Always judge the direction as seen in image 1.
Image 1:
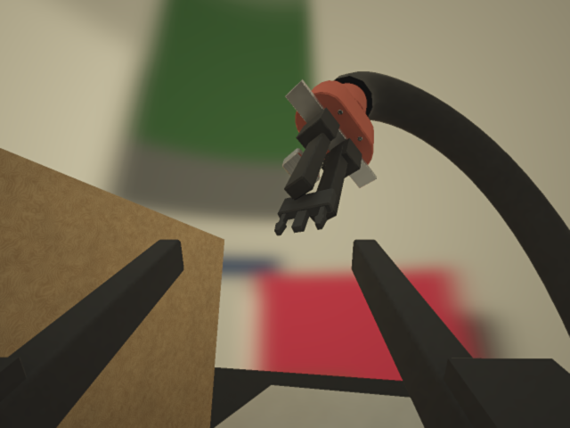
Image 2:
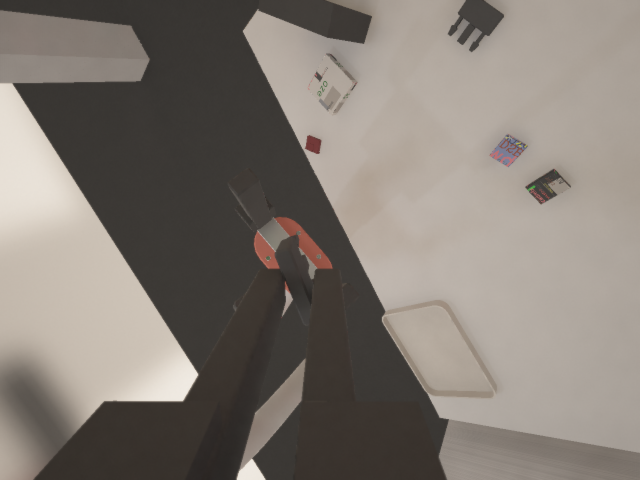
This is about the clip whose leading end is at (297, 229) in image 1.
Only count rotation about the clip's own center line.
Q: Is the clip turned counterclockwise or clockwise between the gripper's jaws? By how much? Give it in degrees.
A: 19° clockwise
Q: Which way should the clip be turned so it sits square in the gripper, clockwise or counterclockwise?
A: Counterclockwise
